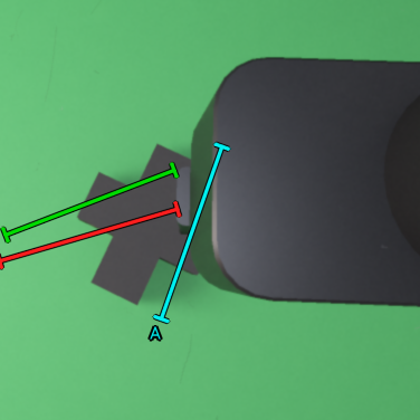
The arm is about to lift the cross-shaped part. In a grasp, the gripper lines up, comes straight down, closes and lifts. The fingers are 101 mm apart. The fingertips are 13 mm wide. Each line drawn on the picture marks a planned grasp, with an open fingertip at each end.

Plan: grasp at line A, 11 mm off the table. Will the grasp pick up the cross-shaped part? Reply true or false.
true
